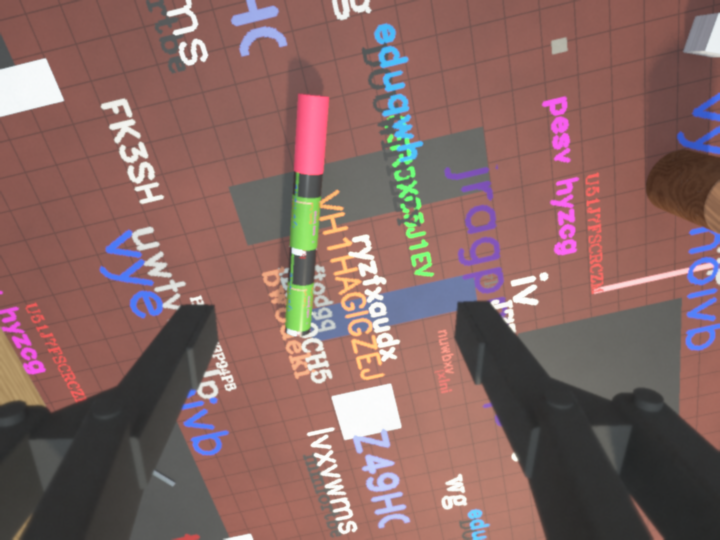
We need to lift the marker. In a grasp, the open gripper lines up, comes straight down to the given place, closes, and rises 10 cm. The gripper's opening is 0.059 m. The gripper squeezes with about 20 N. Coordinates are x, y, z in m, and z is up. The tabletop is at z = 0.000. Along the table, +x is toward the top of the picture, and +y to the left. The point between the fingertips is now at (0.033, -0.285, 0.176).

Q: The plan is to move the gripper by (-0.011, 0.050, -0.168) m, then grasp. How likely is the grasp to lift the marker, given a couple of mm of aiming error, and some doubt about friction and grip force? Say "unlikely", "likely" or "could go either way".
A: unlikely

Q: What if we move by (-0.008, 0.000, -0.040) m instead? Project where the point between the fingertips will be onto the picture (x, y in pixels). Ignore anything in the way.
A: (337, 285)
